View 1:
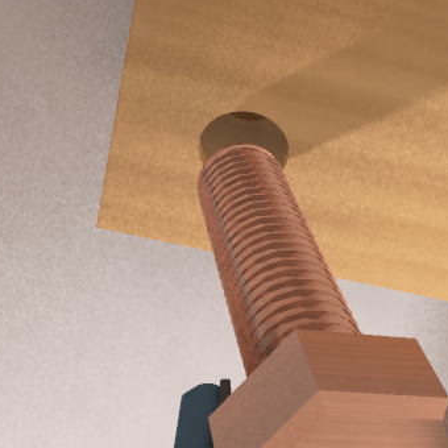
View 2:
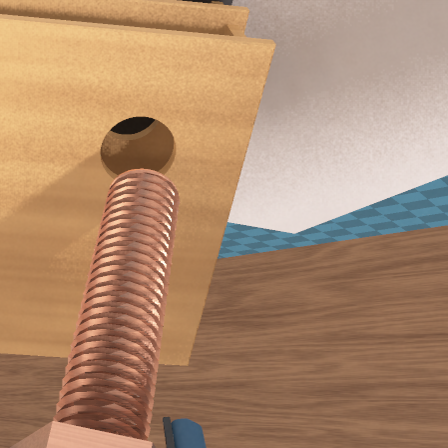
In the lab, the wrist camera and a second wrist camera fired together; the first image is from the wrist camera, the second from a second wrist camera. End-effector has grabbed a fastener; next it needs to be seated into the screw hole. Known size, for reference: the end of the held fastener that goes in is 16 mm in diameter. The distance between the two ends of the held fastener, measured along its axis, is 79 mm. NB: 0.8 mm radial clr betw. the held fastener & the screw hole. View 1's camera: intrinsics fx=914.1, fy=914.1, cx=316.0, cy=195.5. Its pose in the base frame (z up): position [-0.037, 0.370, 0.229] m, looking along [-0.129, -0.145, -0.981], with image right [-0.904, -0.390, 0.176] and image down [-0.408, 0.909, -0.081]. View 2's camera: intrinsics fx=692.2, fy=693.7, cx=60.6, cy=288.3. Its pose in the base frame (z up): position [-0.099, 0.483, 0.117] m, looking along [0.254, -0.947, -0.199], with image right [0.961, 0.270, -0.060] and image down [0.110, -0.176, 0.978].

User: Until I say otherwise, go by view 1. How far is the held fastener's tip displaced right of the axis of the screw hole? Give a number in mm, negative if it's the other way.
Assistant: 0.0
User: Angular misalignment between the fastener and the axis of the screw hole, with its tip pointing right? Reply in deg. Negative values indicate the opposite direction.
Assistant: -12
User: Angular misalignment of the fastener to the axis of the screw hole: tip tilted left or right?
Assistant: left
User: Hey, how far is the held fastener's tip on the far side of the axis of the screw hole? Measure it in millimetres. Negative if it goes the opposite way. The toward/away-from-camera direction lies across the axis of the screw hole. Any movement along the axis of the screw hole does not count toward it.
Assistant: -3.0
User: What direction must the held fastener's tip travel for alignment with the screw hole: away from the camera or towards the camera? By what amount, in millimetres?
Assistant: 3.0 mm away
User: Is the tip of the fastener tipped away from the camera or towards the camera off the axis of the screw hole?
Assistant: away
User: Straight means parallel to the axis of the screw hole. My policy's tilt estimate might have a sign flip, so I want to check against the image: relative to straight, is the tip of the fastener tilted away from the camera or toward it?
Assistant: The tip is tilted away from the camera.
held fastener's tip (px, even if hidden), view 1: (240, 182)
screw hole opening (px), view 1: (243, 150)
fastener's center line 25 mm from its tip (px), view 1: (265, 250)
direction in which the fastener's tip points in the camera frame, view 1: [-0.23, -0.44, 0.87]
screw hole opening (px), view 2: (138, 152)
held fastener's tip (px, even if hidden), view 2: (143, 195)
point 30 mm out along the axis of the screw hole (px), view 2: (151, 219)
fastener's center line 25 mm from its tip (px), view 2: (128, 279)
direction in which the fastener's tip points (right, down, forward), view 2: [0.20, -0.73, 0.65]
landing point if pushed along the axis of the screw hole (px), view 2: (137, 164)
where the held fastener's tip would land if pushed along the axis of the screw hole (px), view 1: (245, 137)
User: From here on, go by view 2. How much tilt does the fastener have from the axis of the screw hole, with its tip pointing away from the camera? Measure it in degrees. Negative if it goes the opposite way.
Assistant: -8
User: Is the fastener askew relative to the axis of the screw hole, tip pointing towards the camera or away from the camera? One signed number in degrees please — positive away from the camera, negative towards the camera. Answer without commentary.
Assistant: -8
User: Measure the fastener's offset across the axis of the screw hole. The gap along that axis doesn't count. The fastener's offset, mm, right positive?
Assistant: -0.7 mm
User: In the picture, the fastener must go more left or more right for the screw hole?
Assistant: More right
